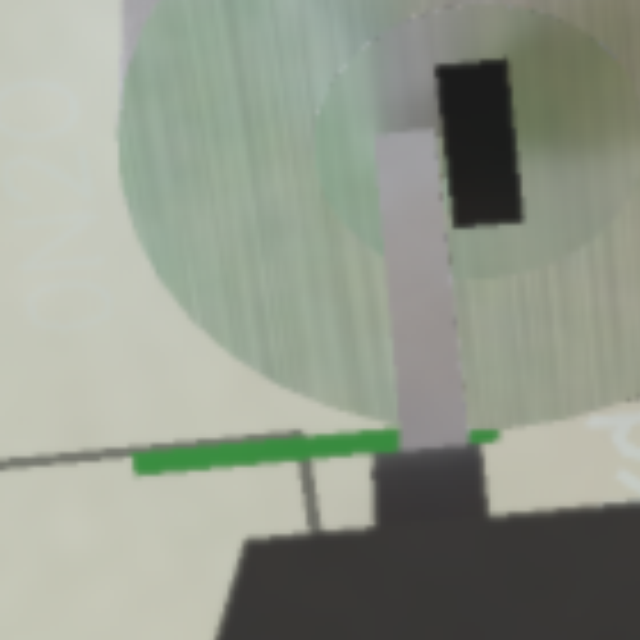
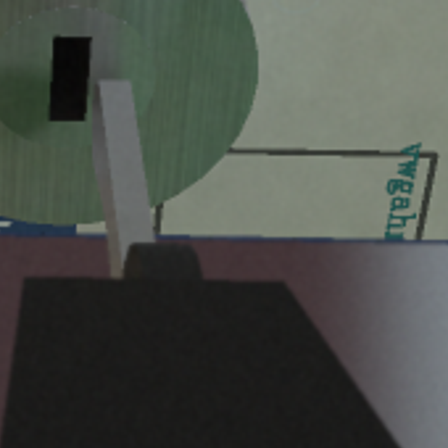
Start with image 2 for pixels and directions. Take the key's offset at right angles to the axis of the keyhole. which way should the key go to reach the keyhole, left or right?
left
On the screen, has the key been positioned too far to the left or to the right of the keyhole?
It has been positioned too far to the right.
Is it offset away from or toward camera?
Away
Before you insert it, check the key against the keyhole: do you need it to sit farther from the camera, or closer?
Closer
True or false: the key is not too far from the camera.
False
